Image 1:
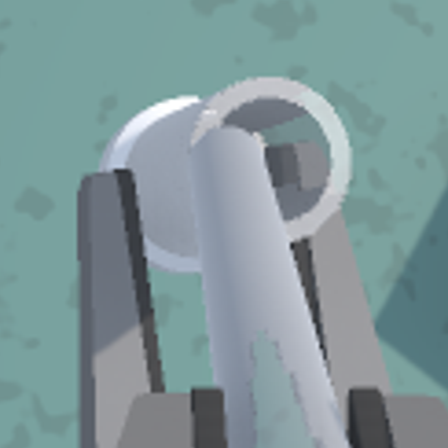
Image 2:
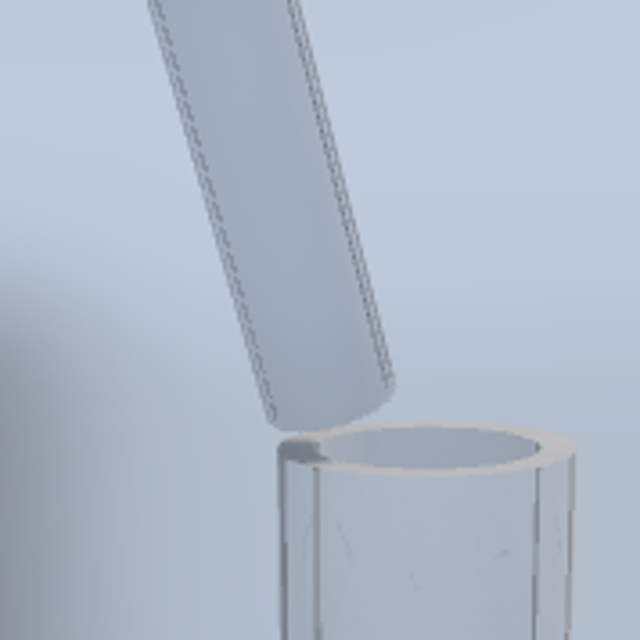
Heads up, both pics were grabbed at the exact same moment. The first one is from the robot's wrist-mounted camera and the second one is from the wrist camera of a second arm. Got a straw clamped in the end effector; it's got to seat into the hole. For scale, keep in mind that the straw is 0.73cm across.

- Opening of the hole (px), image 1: (270, 160)
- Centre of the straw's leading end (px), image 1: (225, 163)
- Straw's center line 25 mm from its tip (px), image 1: (236, 214)
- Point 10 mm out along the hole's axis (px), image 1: (299, 152)
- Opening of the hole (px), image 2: (426, 446)
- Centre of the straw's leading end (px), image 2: (331, 401)
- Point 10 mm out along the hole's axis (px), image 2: (428, 259)
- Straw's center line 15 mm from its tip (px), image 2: (259, 134)
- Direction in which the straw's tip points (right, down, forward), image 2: [0.25, 0.80, 0.54]
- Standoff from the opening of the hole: 3 mm
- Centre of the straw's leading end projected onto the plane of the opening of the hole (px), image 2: (331, 447)
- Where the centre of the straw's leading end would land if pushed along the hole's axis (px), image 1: (219, 165)
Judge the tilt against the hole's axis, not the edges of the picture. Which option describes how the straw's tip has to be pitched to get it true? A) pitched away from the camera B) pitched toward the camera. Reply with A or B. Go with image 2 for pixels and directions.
B
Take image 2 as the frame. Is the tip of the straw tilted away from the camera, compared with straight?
Yes
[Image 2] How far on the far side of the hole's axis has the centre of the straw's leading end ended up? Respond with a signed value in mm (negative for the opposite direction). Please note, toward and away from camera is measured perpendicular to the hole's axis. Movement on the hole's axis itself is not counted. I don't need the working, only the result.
0
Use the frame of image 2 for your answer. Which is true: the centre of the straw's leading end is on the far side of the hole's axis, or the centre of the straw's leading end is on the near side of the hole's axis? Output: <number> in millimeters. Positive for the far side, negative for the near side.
0
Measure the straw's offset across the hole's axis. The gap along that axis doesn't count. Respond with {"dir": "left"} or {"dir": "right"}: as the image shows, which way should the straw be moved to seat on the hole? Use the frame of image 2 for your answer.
{"dir": "right"}
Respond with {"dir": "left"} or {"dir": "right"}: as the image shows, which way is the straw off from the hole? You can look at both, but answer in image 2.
{"dir": "left"}
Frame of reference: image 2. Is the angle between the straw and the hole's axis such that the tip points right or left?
Right
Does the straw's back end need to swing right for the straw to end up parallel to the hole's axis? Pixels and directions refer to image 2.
Yes
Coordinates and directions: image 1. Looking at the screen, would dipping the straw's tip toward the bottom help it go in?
Yes
